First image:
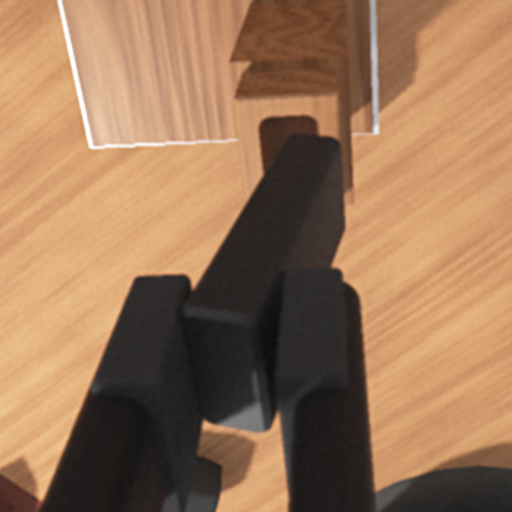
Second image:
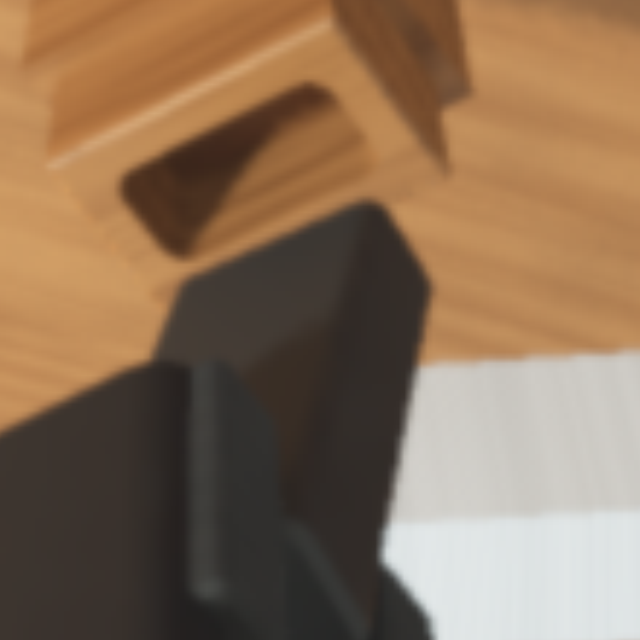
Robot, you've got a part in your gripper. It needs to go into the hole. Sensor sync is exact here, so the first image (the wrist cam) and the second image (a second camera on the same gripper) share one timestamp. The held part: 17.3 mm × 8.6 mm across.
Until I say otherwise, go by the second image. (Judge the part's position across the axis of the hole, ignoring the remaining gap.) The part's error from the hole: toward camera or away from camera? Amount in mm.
Away from camera, 3 mm.

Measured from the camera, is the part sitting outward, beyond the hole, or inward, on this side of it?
Outward

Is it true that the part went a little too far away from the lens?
Yes

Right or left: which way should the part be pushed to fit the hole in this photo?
It should be pushed to the left.

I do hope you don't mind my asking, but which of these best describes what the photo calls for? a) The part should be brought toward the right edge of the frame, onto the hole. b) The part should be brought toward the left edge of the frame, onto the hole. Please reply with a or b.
b

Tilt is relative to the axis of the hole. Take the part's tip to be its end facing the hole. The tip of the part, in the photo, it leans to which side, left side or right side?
right

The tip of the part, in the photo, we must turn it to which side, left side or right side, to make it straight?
left

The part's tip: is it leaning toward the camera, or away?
away

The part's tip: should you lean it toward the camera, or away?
toward

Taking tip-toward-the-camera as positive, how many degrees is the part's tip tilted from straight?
-11 degrees
